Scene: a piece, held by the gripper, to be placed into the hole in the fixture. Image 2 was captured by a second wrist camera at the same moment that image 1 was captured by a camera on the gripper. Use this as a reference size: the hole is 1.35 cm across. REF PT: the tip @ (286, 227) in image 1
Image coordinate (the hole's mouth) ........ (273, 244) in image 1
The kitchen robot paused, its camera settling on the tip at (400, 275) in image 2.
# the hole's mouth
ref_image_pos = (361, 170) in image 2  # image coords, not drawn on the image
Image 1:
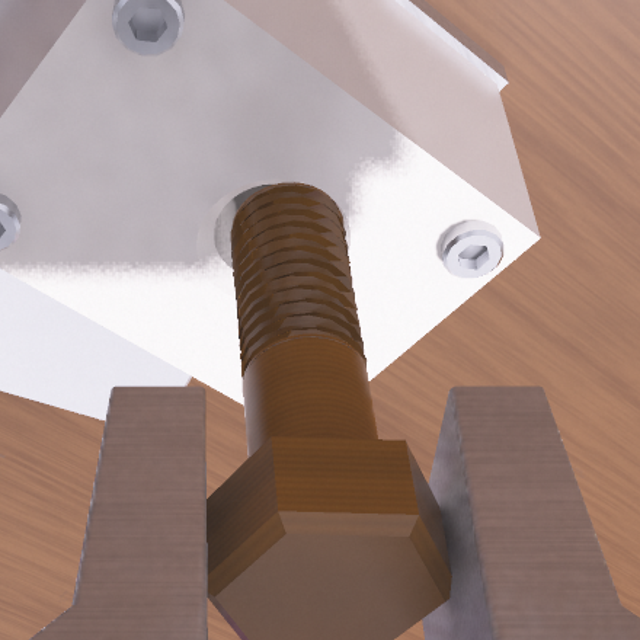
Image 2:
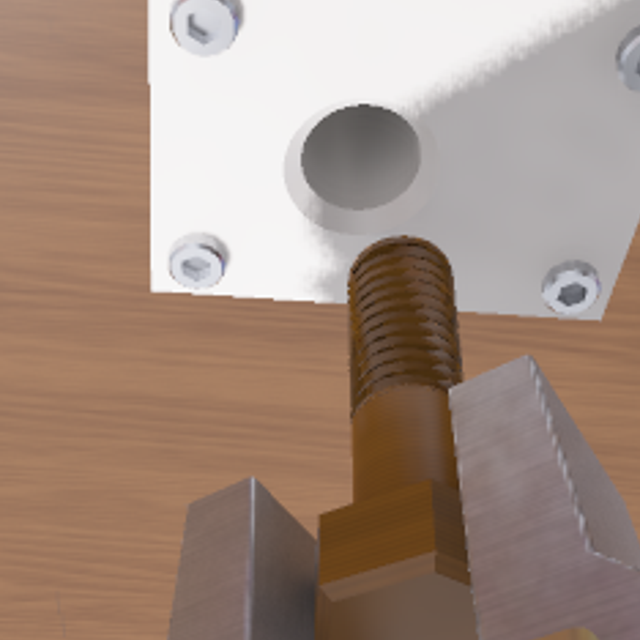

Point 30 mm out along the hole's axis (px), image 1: (287, 435)
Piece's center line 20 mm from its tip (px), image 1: (302, 359)
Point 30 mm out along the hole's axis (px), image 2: (373, 356)
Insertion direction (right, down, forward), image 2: [0.00, -0.80, 0.59]
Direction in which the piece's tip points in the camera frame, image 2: [0.02, -0.81, 0.59]
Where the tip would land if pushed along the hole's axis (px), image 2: (395, 227)
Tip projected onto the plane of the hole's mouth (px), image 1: (282, 178)
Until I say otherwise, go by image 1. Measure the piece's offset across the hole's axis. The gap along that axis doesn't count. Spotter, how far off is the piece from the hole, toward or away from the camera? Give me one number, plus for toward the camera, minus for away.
+8.8 mm
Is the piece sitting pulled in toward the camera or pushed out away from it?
Pulled in toward the camera, 8.8 mm.
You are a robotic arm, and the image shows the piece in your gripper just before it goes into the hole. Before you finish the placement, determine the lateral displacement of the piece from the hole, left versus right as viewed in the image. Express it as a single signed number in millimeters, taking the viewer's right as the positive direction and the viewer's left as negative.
+1.6 mm
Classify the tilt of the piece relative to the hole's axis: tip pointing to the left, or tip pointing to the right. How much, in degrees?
Left, 1°
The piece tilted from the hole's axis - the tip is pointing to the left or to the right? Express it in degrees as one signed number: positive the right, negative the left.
-1
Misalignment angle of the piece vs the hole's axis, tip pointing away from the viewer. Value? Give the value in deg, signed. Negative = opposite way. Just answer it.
0
